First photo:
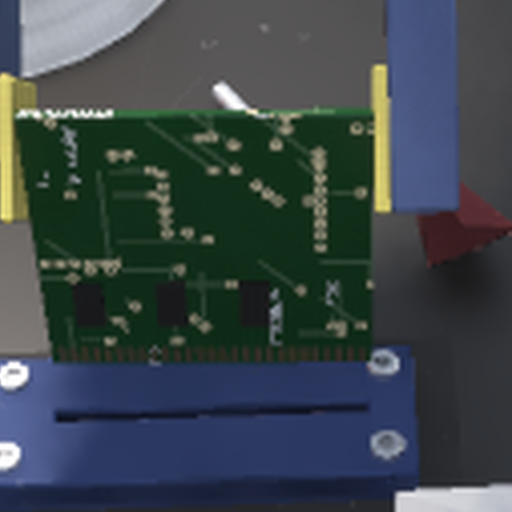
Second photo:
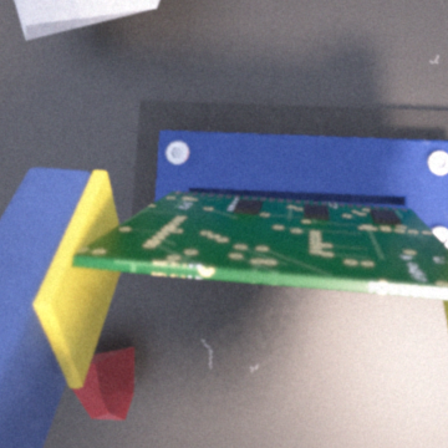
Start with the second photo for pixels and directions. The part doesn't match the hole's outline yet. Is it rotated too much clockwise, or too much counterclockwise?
It's rotated too much clockwise.
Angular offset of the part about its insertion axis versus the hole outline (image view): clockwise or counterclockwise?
clockwise
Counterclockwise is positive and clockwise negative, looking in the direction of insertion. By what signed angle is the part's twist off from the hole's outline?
-1.6°
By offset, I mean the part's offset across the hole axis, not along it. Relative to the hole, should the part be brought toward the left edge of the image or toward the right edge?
It should be brought toward the right edge.
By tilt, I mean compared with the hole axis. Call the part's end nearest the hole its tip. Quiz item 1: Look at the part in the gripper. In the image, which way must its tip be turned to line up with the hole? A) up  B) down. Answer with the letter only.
B
